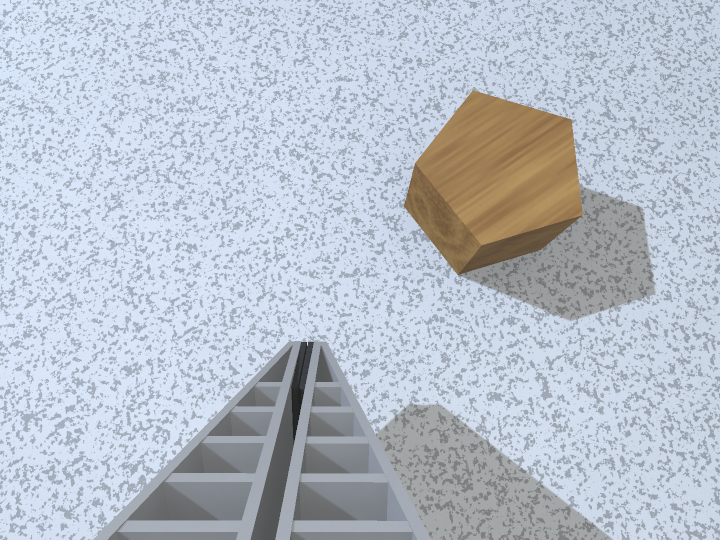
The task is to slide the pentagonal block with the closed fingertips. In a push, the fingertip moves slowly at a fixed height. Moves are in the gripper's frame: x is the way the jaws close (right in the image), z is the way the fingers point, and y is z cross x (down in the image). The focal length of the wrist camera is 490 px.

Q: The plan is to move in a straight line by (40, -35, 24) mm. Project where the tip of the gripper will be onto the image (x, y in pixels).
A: (474, 198)

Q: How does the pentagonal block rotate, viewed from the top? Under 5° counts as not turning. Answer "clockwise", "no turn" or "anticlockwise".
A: no turn

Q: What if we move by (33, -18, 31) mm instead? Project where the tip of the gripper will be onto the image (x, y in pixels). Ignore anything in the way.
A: (439, 255)
